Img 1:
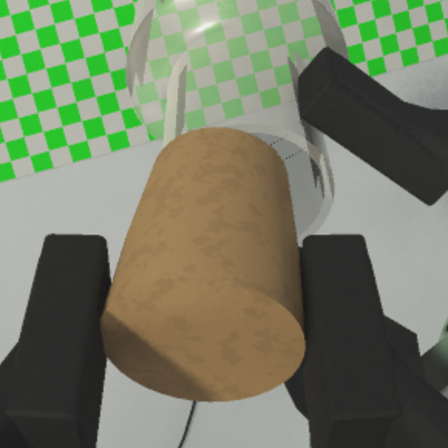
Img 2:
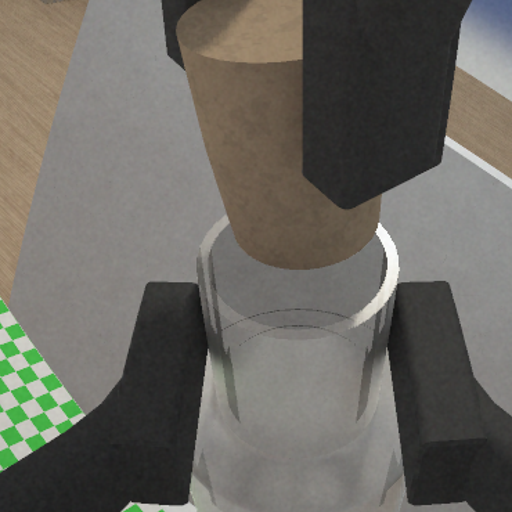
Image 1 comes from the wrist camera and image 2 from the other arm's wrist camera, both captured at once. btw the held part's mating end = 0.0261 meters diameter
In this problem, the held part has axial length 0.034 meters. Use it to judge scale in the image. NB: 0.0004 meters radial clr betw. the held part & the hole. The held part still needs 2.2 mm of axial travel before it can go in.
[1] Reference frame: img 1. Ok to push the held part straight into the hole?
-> Not yet. Swing the held part's tail end 5 deg to the right and 3 deg toward the viewer, pivoting on its leading end. Shift the held part 5 mm to the right and 5 mm away from the viewer. Then slide it straight in.
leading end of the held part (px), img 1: (220, 182)
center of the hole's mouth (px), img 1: (247, 197)
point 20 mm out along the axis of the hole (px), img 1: (253, 278)
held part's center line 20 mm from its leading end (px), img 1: (210, 269)
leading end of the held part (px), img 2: (305, 218)
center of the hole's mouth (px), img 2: (297, 259)
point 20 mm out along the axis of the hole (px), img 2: (297, 153)
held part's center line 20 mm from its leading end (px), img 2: (293, 107)
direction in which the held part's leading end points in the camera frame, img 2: [0.10, 0.84, 0.54]
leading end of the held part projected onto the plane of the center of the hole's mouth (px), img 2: (305, 228)
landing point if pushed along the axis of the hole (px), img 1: (219, 174)
